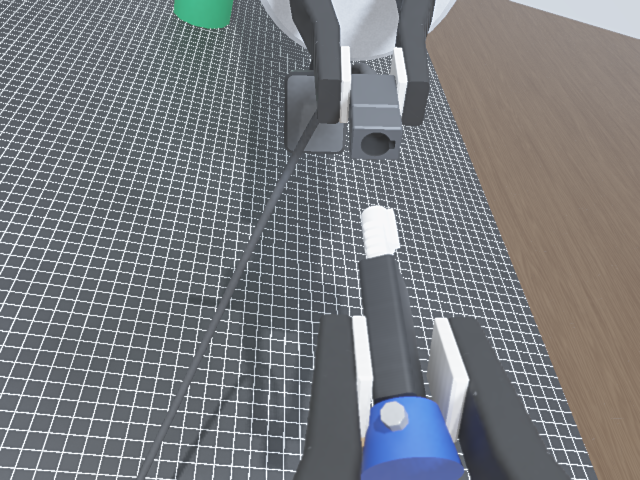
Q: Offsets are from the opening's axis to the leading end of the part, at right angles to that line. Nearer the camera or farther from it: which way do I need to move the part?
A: Nearer the camera.
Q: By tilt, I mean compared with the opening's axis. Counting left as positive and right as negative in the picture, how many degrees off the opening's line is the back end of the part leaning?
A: -2.7°
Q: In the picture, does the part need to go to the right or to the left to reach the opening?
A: It needs to go to the right.
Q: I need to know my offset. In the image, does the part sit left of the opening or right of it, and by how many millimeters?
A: Left of it, 2 mm
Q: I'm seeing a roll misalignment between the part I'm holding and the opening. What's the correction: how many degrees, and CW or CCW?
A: 20.6° CW
